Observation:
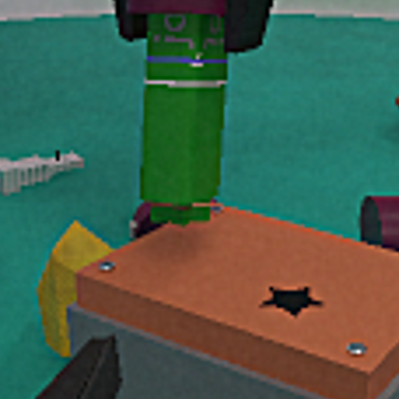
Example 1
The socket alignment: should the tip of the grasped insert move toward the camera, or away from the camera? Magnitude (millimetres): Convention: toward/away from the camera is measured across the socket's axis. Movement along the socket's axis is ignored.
13.4 mm toward
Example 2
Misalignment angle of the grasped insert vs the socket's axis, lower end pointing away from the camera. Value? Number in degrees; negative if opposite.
-9
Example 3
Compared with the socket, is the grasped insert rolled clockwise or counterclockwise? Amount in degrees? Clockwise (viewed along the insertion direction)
Hard to tell from this view: probably between 13° clockwise and 15° counterclockwise. I'd look again from closer, or from another side.
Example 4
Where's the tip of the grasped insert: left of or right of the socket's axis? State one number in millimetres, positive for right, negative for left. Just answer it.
-25.2
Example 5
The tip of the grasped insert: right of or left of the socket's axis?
left
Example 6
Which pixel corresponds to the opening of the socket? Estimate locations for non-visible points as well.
(291,300)
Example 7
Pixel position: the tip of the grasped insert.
(179,219)
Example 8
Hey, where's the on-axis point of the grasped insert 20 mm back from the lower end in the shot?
(183,131)
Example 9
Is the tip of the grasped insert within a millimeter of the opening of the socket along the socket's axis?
no
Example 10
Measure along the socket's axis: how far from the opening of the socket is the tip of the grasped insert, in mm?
13.0 mm
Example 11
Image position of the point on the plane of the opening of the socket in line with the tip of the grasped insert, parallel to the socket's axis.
(180,271)
